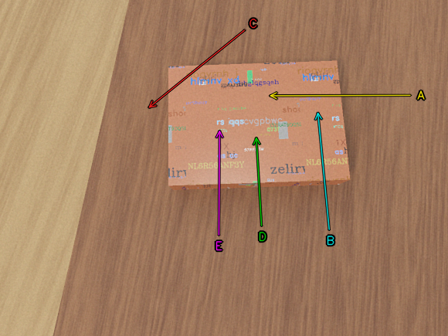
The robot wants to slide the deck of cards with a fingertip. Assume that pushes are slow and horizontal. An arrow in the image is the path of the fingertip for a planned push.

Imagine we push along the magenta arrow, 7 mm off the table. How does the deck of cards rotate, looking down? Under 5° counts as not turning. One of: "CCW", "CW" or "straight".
CW
